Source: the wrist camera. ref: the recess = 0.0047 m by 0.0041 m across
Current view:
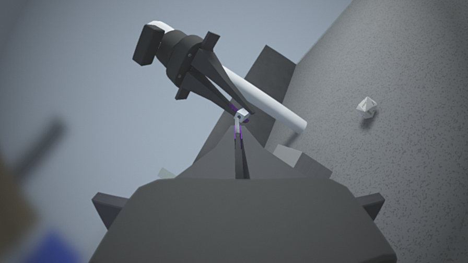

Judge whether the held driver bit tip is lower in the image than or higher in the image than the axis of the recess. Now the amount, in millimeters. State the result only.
lower, 1.2 mm

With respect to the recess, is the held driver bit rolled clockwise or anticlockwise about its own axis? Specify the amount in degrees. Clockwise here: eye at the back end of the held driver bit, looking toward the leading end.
Hard to tell from this view: somewhere between 41.0° clockwise and 20.0° anticlockwise. A closer look or another angle would help.

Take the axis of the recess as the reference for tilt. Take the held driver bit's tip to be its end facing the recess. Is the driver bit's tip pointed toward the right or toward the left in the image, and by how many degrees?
Toward the left, 21.3°

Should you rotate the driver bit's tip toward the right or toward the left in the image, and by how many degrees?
Toward the right, 21.3°
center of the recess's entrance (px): (239, 117)
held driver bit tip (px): (236, 119)
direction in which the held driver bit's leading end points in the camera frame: [0.00, -0.34, 0.94]
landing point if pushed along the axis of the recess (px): (238, 118)
